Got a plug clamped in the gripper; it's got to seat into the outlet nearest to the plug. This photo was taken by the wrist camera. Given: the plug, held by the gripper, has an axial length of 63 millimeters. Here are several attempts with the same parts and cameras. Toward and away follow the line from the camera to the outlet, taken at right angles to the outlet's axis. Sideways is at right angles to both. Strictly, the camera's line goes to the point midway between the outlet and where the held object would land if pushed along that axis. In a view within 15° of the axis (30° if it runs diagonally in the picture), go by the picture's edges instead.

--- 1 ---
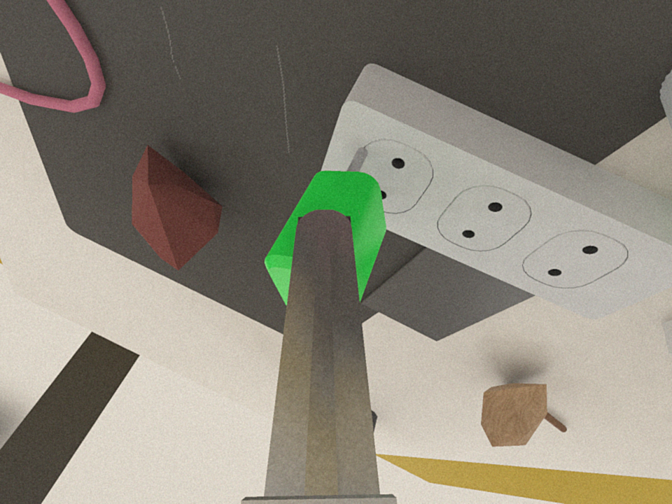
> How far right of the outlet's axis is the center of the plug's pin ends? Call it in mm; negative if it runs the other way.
-9.7

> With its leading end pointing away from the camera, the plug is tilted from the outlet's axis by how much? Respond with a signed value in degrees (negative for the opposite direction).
1

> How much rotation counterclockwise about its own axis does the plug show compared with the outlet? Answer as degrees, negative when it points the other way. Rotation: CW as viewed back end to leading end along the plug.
29

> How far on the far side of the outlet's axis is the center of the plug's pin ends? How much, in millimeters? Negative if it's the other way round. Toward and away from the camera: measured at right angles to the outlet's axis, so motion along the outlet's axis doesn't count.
-0.4

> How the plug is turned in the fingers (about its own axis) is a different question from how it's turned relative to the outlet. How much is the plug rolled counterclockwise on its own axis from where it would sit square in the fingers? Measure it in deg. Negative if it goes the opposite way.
13
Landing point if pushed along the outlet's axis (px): (366, 170)
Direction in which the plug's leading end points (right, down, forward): [0.33, -0.74, 0.59]

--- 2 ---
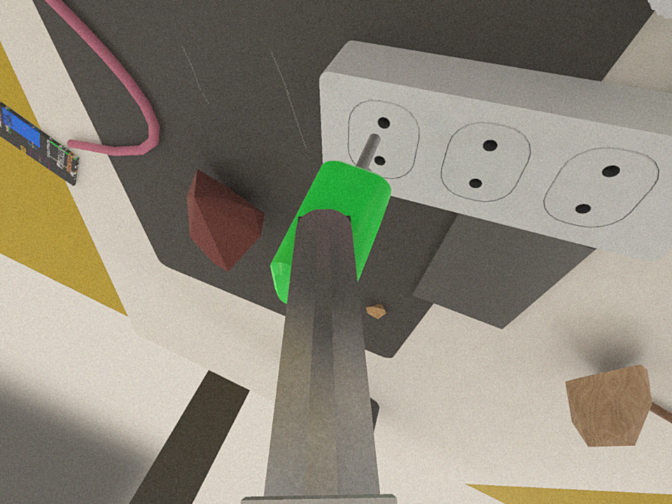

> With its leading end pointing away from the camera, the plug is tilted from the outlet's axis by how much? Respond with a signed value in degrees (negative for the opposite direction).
-8

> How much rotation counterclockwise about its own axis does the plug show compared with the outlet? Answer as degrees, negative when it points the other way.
-8

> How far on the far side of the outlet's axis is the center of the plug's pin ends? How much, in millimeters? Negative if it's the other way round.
-5.7

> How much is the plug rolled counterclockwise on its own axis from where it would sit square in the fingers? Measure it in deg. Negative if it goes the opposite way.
-8
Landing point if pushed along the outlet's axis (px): (383, 130)
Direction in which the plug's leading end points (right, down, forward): [0.36, -0.83, 0.43]

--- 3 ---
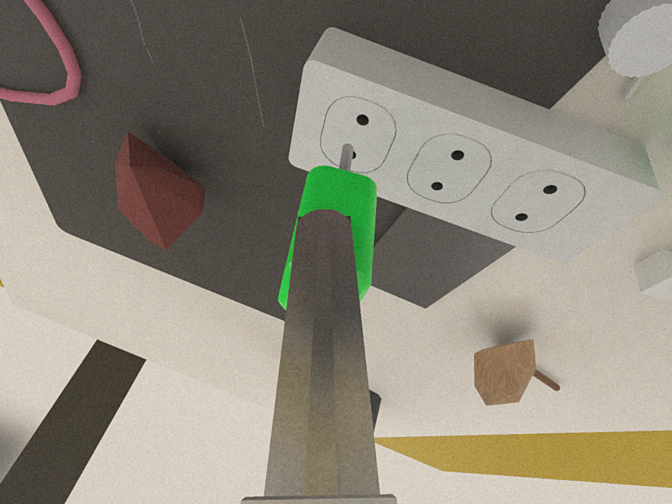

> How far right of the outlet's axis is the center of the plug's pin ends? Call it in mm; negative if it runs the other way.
-1.8

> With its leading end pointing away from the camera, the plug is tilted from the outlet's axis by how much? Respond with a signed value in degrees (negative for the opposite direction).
3

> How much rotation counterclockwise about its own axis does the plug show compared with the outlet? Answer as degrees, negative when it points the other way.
0

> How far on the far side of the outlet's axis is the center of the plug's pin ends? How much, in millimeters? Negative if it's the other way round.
2.5

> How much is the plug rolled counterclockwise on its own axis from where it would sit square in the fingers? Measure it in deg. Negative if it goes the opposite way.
-14
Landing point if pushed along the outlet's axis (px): (350, 141)
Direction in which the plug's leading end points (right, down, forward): [0.11, -0.79, 0.61]

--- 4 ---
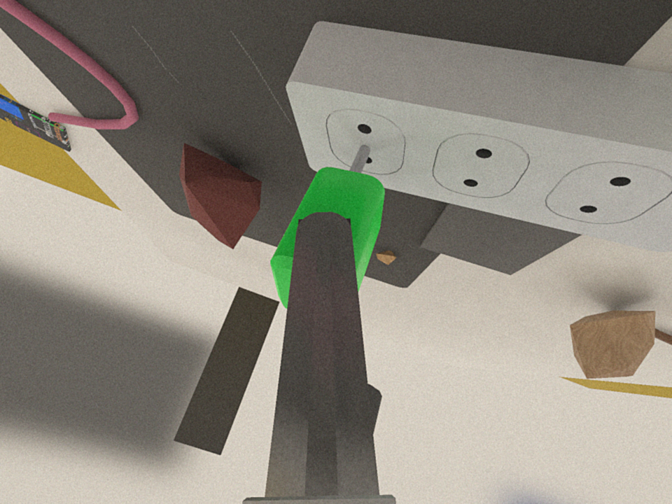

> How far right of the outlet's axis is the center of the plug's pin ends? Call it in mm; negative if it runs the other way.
2.5

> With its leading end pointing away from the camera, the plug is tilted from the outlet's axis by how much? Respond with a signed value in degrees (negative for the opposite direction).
18

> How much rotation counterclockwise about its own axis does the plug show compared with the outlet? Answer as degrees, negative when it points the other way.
0

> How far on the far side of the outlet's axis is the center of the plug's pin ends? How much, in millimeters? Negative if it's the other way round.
10.1

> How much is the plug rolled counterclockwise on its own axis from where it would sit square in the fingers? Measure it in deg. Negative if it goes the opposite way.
0
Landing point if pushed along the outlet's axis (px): (366, 161)
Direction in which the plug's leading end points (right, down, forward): [0.31, -0.76, 0.57]

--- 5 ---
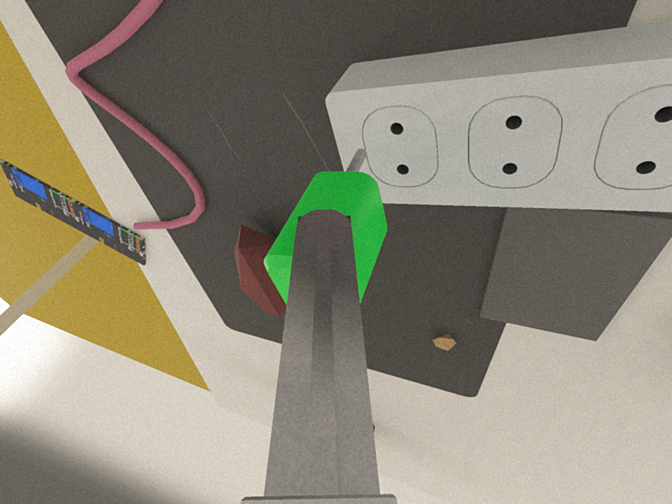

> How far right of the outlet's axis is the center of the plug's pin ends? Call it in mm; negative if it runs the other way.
-8.5

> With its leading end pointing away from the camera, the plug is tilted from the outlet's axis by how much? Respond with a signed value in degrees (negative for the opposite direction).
-1

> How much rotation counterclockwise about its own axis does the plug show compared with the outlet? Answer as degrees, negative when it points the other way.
0

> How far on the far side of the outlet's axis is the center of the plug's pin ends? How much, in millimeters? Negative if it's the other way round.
7.8

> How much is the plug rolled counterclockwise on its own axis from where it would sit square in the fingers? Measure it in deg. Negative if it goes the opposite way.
15
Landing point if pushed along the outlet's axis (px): (374, 155)
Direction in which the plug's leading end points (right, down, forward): [0.33, -0.73, 0.60]

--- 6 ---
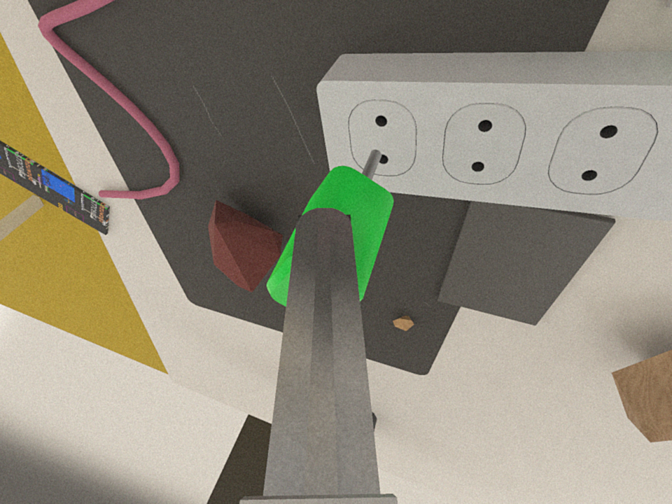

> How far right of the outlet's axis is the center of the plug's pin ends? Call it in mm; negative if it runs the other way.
-2.2

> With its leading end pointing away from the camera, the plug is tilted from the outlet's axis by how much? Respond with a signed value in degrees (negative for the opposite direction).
-3

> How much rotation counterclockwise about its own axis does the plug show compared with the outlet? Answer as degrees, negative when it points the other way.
-36

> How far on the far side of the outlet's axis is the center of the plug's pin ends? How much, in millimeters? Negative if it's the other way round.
-0.8

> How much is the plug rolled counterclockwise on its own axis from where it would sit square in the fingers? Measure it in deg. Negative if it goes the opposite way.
-28
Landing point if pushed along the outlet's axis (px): (378, 137)
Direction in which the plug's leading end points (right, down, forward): [0.31, -0.76, 0.57]

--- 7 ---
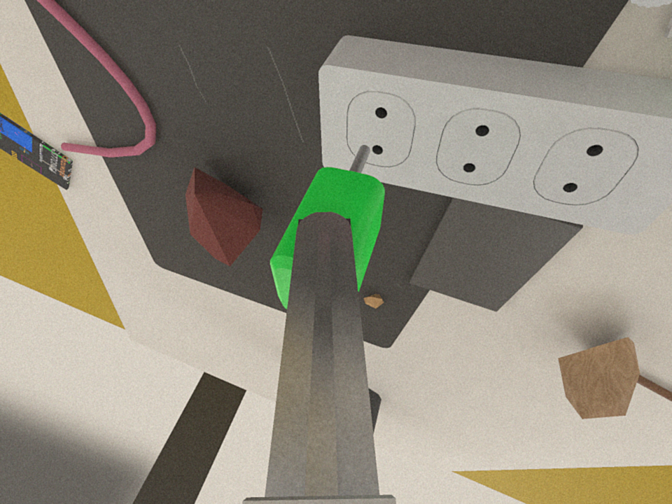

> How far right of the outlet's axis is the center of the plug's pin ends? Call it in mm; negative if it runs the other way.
0.0

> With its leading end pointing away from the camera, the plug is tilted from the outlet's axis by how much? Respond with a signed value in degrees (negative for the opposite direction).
0

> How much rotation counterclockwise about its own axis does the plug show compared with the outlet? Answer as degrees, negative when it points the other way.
0

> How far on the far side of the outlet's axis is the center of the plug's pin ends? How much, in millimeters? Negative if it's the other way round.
0.0

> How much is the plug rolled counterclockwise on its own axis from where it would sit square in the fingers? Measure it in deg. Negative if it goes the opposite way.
0
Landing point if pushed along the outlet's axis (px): (379, 132)
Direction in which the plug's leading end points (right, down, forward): [0.31, -0.76, 0.57]

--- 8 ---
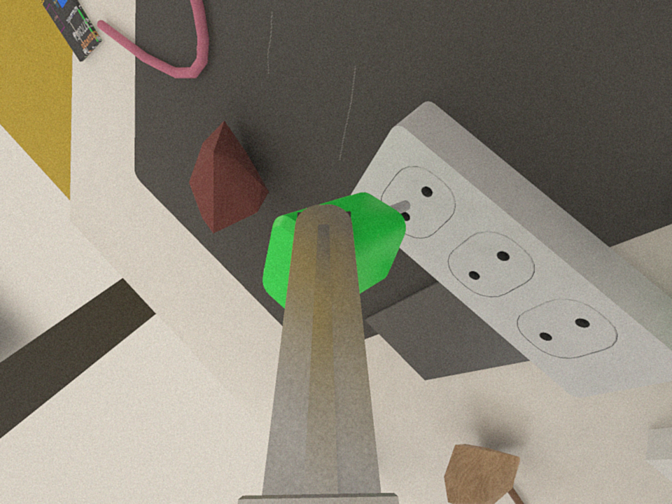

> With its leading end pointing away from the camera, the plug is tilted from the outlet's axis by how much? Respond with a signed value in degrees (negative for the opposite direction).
13

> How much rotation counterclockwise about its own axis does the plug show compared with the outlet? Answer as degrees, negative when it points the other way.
19

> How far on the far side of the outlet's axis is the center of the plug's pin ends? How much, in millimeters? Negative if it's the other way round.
0.1

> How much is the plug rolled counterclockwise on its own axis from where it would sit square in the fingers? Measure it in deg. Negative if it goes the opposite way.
1
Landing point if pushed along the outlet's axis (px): (415, 204)
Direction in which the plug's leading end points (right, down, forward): [0.64, -0.29, 0.71]
